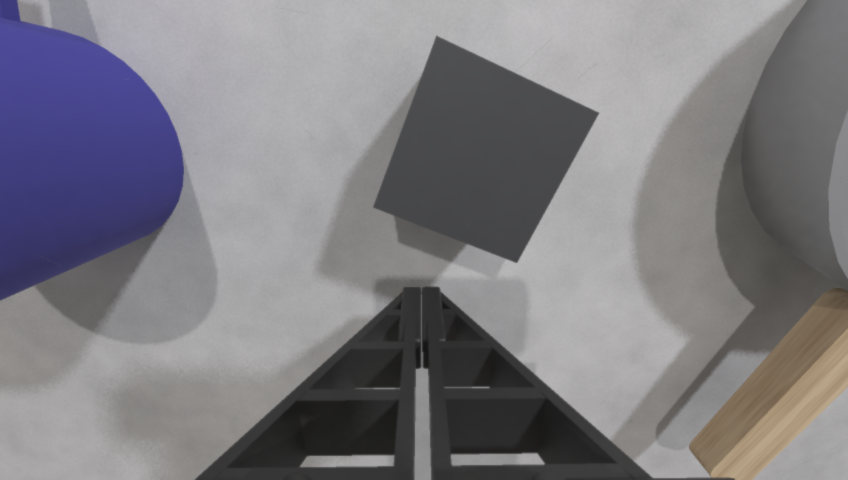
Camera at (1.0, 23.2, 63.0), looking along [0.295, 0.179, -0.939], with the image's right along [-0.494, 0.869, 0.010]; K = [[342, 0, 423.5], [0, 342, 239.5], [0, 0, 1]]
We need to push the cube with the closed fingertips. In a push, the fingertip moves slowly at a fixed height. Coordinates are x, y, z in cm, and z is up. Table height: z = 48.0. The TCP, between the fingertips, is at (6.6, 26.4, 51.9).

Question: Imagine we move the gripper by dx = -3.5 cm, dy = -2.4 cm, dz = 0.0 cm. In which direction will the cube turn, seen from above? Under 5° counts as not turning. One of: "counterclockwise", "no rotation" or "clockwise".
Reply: clockwise

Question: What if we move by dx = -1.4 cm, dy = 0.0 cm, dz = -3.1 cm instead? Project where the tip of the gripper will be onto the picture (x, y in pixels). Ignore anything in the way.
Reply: (437, 238)

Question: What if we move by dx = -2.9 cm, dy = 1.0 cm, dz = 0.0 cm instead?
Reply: (486, 247)
